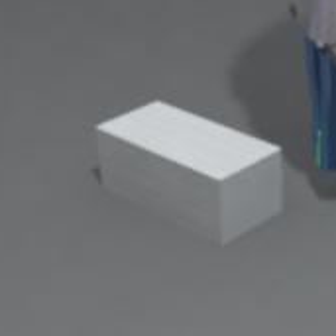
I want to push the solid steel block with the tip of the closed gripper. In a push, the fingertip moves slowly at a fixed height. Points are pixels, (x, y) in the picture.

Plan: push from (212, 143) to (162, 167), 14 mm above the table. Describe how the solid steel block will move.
It slides, and turns counterclockwise by about 35° (seen from above).
